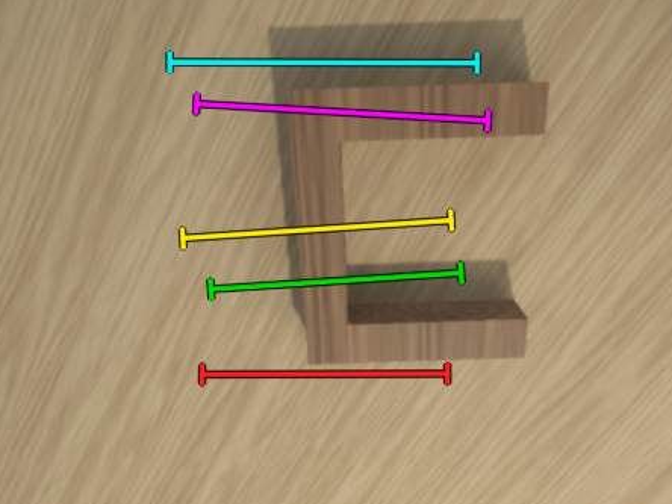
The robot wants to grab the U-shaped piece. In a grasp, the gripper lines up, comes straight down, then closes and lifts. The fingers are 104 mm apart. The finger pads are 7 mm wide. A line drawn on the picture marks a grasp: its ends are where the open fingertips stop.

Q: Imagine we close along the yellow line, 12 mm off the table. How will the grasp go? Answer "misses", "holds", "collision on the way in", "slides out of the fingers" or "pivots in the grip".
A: holds
